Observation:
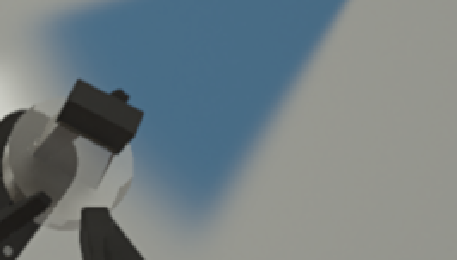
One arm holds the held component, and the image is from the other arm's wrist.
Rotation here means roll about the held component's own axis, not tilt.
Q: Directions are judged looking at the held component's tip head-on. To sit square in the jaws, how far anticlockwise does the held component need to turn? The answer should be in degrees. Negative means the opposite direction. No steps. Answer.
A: -11
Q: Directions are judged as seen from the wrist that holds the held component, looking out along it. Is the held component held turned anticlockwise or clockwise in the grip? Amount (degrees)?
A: 11° clockwise
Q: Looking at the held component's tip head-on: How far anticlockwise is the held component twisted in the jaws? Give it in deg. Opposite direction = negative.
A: 11
